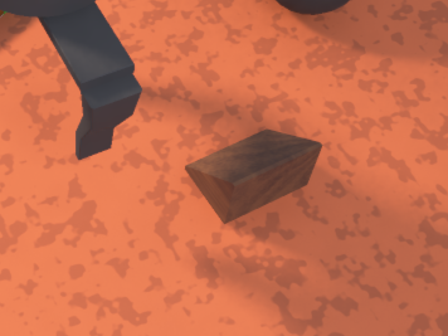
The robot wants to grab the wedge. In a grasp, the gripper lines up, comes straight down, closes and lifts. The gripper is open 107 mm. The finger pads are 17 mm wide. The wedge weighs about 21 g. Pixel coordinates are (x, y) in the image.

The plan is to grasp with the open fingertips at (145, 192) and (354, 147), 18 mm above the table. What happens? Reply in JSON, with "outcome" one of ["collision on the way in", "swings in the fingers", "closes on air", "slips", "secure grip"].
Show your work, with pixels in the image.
Way in: clear.
The fingers overlap it by 16 mm from their tips.
Width at the pads: 51 mm
Once gripped, the pads press on it about 5° from head-on.
Weight: about 21 g
Center of mass: (255, 171), 7 mm horizontally from the middle of where it's gripped
The pads can hold that.
Answer: {"outcome": "secure grip"}
